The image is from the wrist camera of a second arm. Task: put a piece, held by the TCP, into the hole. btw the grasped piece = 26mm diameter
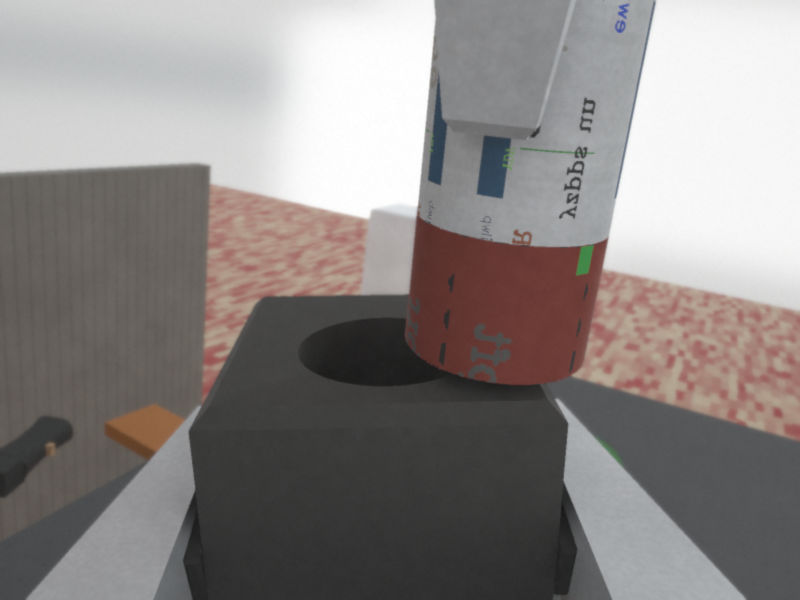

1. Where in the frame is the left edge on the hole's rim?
(299, 346)

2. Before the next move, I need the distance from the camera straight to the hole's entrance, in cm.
10.1 cm

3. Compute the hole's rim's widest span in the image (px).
175

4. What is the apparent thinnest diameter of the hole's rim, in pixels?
68

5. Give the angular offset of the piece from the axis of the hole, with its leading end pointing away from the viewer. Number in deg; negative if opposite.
+2

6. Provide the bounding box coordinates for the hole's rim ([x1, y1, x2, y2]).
[297, 317, 473, 386]

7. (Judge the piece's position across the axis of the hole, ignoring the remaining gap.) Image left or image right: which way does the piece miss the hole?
Image right

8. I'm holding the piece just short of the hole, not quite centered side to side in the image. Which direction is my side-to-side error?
Rightward.

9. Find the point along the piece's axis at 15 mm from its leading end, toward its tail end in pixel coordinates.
(507, 246)

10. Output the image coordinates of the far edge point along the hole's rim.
(391, 317)

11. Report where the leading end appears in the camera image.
(493, 344)

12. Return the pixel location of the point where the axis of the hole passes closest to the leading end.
(385, 335)

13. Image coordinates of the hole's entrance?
(385, 347)

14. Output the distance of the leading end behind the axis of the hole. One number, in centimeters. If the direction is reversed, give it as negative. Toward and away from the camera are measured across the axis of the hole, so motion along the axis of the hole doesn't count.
-0.28

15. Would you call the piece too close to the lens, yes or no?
Yes

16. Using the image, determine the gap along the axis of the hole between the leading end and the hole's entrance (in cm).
0.20

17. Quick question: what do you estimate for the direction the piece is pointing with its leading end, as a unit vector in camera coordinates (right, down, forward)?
[-0.08, 0.93, 0.35]
